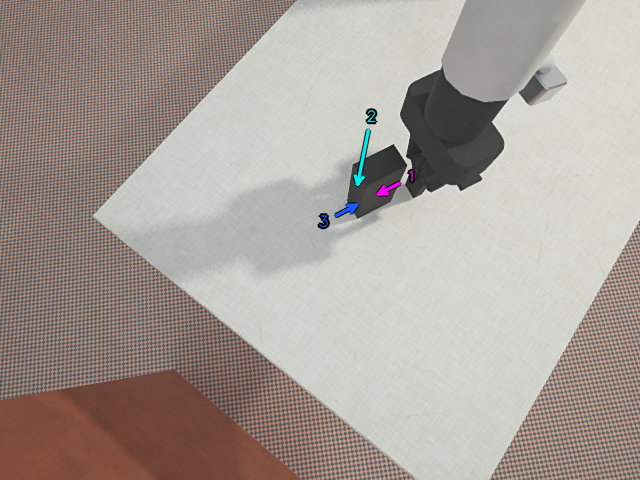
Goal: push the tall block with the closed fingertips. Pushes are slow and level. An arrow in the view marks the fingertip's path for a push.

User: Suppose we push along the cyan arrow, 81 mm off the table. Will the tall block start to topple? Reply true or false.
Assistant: true
